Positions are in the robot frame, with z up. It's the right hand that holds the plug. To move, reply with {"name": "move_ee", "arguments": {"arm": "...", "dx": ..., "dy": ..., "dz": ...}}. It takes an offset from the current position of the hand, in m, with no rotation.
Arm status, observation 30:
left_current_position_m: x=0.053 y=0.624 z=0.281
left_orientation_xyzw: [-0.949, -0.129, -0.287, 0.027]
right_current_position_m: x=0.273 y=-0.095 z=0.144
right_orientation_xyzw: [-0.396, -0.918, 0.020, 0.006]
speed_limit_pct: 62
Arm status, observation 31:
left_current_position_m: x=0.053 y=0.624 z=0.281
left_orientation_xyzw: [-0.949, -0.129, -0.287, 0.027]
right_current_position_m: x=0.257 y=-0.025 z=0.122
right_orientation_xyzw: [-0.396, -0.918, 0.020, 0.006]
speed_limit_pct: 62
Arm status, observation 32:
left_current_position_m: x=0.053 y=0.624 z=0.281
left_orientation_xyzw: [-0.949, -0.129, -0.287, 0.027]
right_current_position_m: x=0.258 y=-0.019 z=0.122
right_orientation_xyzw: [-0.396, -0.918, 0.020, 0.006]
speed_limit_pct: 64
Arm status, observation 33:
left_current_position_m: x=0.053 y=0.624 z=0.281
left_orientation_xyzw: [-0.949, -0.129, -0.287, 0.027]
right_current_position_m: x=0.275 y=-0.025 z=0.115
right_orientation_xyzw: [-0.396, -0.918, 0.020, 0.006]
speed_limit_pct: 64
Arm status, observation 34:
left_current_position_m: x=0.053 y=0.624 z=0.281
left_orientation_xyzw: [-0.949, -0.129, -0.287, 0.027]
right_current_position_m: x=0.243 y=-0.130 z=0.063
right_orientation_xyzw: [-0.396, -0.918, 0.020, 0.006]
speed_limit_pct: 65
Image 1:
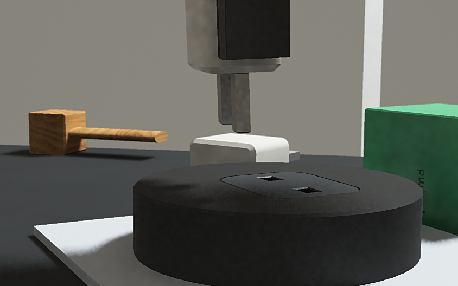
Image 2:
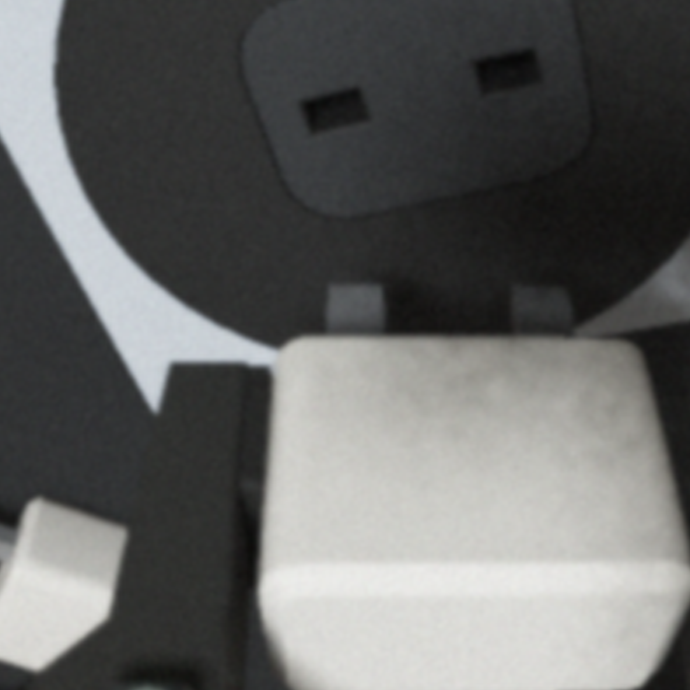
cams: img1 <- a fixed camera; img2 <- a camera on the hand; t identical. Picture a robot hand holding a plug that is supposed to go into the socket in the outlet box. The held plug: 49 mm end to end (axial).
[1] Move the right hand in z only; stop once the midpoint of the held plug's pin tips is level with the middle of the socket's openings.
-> {"name": "move_ee", "arguments": {"arm": "right", "dx": 0.000, "dy": 0.000, "dz": -0.018}}
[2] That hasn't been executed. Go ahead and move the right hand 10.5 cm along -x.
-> {"name": "move_ee", "arguments": {"arm": "right", "dx": -0.105, "dy": 0.000, "dz": 0.000}}
